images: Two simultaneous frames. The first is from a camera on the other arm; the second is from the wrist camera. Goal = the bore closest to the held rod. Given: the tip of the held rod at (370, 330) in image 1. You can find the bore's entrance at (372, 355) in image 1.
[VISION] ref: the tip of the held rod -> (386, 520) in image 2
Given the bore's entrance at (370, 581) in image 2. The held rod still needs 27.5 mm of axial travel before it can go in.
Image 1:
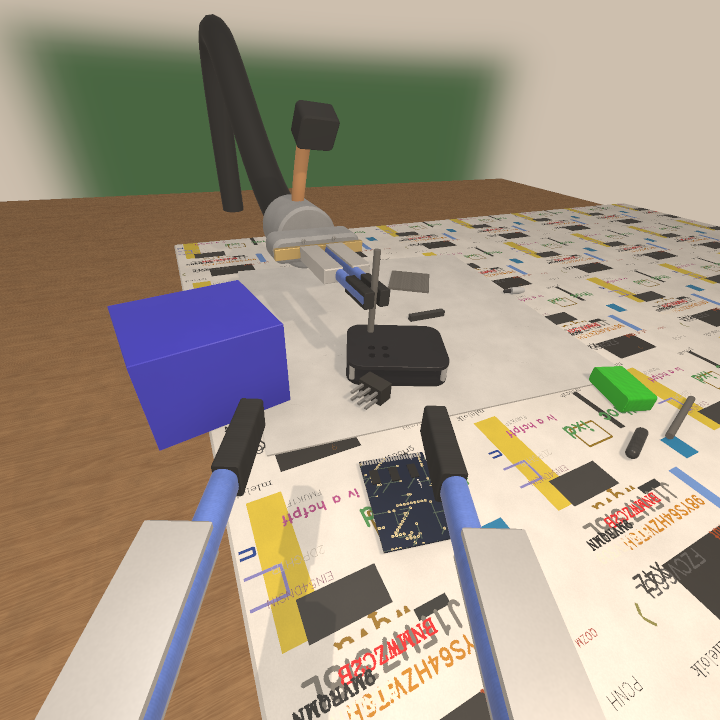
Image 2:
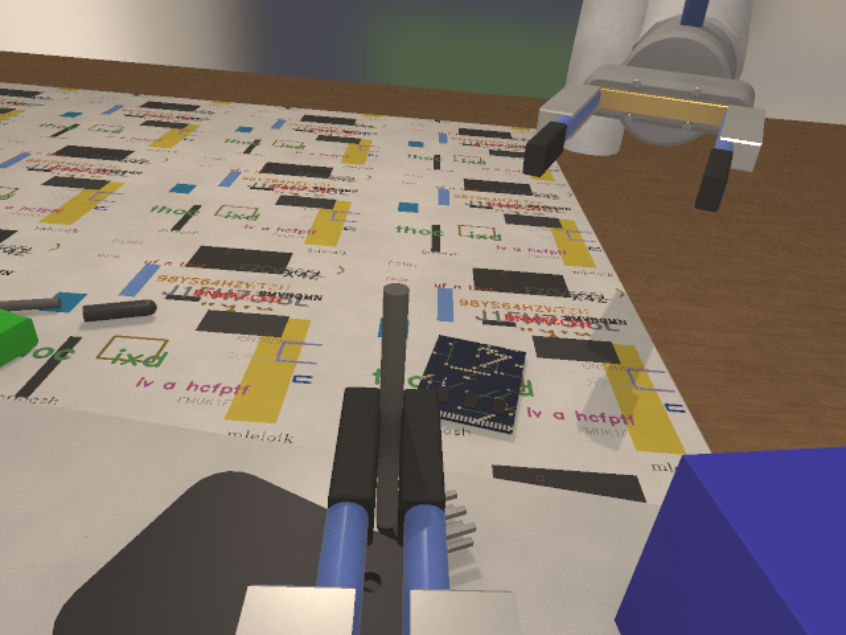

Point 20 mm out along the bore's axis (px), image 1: (373, 337)
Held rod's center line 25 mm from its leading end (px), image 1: (372, 305)
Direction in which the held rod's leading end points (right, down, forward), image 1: [-0.06, 0.81, 0.58]
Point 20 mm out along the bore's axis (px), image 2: (372, 538)
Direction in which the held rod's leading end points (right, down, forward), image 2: [-0.06, 0.86, 0.51]
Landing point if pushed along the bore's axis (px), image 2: (381, 581)
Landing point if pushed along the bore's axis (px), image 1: (368, 356)

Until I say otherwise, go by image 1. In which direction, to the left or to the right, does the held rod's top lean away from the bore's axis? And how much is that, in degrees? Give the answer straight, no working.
1° right

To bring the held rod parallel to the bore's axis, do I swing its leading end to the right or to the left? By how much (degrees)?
1° right

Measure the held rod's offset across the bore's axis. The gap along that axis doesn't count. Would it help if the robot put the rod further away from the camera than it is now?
Yes

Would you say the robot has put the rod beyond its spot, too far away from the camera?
No

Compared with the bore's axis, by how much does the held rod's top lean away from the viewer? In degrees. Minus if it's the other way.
0
